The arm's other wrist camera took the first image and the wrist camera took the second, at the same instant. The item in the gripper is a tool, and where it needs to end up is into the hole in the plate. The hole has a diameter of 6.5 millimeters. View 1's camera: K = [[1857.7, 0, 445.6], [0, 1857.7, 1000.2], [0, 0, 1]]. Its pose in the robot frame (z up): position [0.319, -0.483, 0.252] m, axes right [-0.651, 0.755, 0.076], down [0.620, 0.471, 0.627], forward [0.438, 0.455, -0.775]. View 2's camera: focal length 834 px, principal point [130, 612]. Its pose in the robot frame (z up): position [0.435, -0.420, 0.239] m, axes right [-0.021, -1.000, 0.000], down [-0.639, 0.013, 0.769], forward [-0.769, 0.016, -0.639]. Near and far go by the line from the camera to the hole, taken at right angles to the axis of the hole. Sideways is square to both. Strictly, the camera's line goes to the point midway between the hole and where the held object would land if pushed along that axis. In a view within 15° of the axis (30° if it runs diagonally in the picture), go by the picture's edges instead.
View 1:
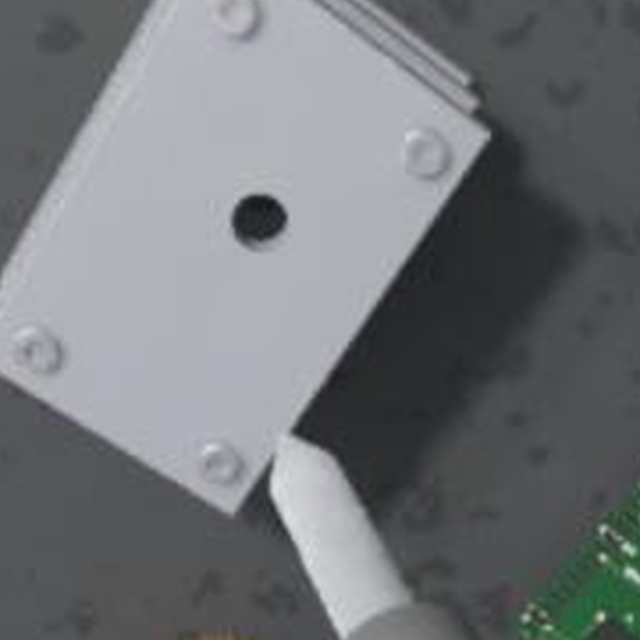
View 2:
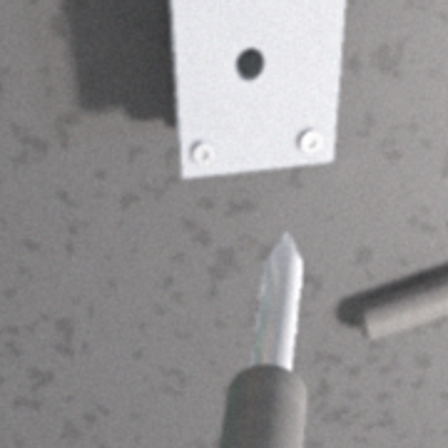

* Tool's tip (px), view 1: [283, 437]
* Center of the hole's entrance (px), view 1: [260, 223]
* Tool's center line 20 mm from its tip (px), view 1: [339, 546]
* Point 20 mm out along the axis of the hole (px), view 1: [259, 280]
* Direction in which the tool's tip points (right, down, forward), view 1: [-0.28, -0.63, 0.72]
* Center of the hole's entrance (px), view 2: [249, 64]
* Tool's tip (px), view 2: [287, 234]
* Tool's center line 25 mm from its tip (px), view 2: [275, 329]
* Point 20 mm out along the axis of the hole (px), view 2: [258, 99]
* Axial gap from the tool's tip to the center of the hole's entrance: 69.8 mm
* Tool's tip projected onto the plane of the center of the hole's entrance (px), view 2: [249, 83]
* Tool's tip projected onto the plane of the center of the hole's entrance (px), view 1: [278, 195]
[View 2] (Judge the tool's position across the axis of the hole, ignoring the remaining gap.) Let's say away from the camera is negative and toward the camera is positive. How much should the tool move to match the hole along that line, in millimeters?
+3.6 mm
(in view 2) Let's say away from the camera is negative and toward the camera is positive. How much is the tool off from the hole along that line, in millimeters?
-3.6 mm
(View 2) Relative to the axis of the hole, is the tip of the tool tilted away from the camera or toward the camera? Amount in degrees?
2.1 deg toward
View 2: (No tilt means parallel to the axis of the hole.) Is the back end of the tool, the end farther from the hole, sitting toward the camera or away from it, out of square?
Away from it
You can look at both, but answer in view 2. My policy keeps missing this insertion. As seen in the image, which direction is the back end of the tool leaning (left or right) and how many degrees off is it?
Left, 11.7 degrees
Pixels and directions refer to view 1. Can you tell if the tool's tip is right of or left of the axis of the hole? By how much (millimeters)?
2.1 mm right
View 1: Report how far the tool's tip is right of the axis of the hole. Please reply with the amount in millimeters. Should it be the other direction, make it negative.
2.1
